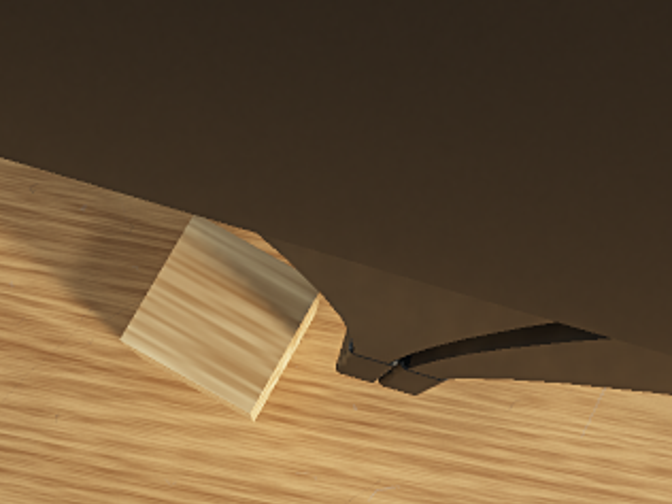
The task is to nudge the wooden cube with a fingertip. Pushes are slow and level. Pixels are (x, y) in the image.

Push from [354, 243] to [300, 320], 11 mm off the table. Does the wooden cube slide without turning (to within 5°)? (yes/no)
no

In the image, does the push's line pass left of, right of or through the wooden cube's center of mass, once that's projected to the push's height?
Right of it

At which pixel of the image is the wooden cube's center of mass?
[226, 325]

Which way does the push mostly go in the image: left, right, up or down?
down
